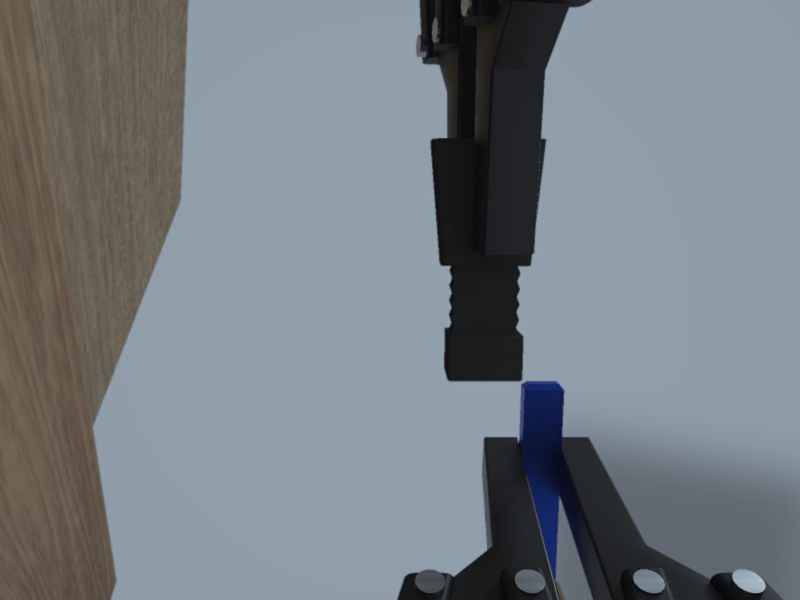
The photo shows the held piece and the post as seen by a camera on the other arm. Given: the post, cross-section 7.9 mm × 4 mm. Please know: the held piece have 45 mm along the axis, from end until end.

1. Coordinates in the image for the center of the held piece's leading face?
[481, 375]
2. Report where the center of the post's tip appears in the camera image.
[542, 382]
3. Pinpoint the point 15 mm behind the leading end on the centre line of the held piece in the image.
[483, 299]
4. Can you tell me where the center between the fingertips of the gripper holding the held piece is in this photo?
[487, 248]
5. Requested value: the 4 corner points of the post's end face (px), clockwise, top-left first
[527, 380], [556, 381], [558, 383], [528, 383]
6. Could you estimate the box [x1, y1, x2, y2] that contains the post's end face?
[527, 380, 558, 383]
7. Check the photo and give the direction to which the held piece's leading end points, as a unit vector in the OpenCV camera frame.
[0.00, 0.99, 0.15]
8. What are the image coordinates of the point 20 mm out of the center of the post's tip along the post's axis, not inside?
[546, 283]
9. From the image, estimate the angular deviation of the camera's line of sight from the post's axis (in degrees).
74
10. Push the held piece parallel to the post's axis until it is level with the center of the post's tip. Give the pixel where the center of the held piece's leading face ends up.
[481, 386]
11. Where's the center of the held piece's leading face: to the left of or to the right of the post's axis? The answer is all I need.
Left
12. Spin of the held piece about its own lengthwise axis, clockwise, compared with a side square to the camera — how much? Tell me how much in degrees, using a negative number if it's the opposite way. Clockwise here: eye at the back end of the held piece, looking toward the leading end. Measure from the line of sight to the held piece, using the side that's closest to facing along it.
-7
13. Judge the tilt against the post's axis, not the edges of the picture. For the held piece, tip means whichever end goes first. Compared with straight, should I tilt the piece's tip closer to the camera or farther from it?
Farther from the camera.
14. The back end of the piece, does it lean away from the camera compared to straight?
Yes
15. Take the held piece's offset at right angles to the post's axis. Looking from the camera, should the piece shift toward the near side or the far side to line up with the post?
Far side
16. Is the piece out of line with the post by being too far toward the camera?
Yes
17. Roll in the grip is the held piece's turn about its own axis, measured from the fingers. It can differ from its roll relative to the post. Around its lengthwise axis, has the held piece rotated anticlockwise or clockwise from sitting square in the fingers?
Clockwise
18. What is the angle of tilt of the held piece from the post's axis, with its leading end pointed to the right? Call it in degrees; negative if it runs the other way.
0
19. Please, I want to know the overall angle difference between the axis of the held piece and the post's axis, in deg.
2
